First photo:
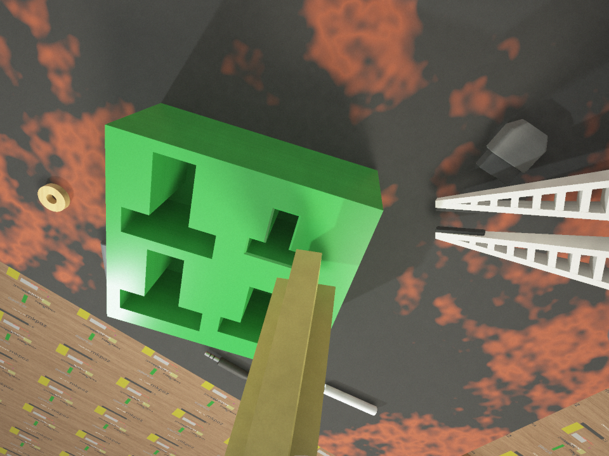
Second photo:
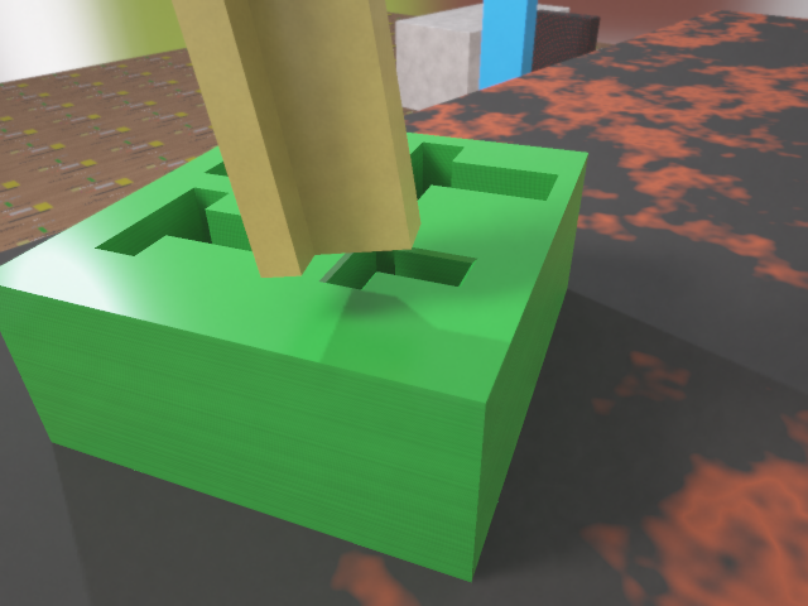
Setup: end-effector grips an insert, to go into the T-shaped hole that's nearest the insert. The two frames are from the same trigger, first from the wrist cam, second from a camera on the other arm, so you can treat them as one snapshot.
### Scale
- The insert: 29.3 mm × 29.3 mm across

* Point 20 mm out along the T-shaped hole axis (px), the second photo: (405, 183)

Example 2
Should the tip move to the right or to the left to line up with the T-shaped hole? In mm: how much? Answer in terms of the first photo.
18 mm left

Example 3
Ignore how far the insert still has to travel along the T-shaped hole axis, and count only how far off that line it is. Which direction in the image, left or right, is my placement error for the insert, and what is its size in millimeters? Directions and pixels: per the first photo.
Right, 18 mm
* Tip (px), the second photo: (349, 240)
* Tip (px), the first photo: (306, 273)
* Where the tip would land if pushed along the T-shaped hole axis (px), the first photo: (310, 258)

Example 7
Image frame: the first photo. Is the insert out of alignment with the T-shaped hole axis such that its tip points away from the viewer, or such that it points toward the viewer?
Toward
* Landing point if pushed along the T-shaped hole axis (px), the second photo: (353, 293)
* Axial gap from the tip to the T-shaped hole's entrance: 13 mm

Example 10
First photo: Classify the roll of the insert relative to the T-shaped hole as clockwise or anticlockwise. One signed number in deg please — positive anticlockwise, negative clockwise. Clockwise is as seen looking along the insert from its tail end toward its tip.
11
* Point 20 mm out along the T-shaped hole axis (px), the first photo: (271, 260)
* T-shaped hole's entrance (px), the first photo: (279, 238)
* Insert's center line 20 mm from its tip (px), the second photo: (328, 148)

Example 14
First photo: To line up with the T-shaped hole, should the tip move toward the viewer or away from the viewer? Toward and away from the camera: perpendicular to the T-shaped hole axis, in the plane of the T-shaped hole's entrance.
Toward

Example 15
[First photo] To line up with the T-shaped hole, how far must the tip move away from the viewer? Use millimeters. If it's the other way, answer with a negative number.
-7
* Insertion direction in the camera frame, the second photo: [0.01, 0.82, 0.57]
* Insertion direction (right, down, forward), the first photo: [0.13, -0.48, 0.87]
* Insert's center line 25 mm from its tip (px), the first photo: (298, 314)
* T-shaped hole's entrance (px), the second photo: (406, 261)
